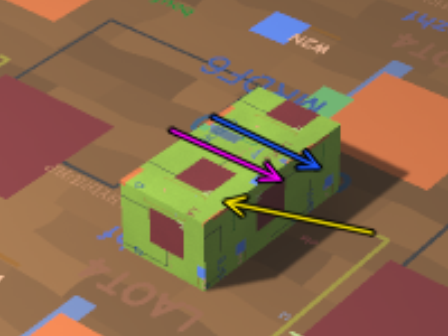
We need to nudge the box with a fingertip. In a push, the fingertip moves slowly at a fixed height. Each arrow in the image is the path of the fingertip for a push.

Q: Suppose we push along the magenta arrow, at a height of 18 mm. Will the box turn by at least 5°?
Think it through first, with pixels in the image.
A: The push goes from (171, 130) to (279, 179).
In the image, it goes mostly right.
The center of mass is at (233, 185).
The push's line passes above the center of mass.
Pushing right, above the center of mass, turns it clockwise.
Answer: Yes.
